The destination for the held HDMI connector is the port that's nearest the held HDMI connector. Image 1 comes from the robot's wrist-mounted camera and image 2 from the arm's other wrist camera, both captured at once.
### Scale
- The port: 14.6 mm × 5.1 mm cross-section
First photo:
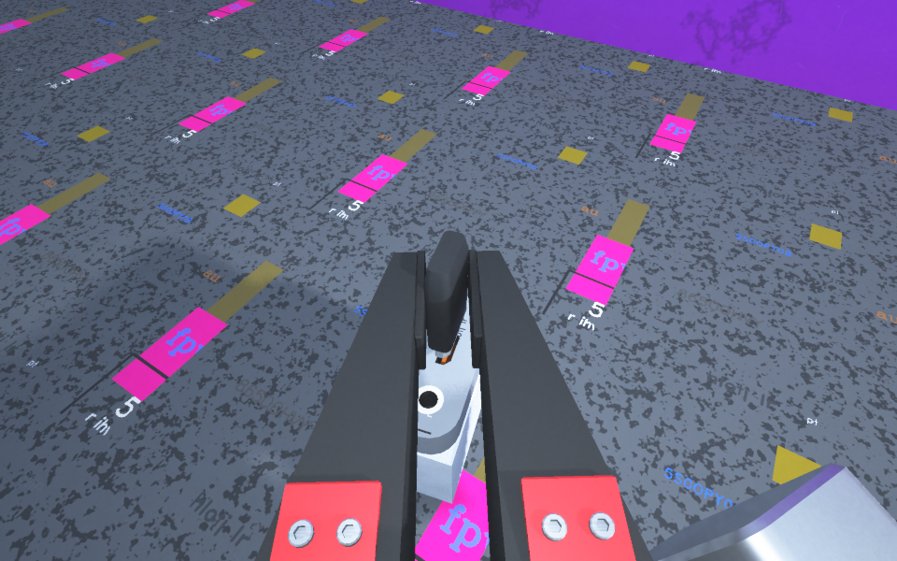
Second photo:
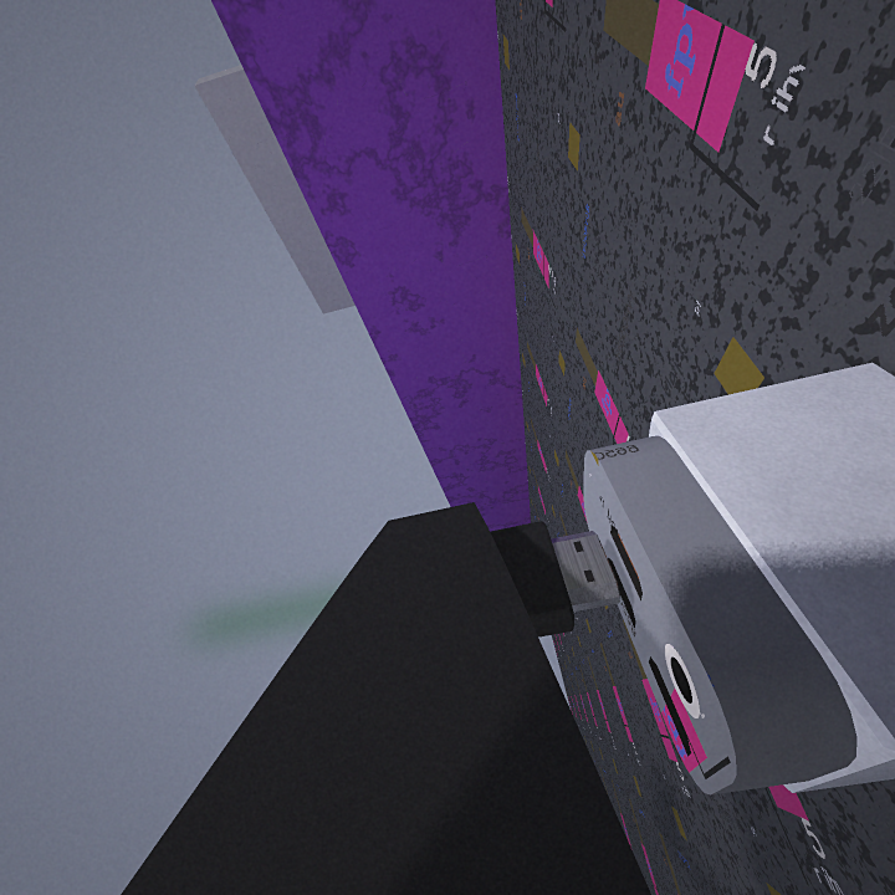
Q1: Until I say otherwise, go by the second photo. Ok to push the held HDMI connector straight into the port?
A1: Yes. It's lined up and straight, so slide it straight in.

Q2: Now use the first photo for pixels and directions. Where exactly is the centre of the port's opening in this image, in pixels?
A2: (448, 347)

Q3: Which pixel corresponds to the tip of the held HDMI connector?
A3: (448, 341)

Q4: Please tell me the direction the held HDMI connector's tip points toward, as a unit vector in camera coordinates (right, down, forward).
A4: [0.00, 0.66, 0.76]

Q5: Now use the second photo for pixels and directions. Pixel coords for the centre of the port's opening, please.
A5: (625, 558)

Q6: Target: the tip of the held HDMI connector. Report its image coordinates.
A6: (606, 562)

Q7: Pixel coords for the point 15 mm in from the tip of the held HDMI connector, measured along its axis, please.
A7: (527, 577)

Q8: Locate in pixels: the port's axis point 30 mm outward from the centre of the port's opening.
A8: (469, 588)

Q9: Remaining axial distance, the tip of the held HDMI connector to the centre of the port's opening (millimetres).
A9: 3.6 mm

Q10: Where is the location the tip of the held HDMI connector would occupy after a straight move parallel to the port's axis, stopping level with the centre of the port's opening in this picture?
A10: (625, 558)

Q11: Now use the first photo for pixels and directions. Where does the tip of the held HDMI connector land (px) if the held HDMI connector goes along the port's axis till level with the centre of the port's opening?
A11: (448, 347)
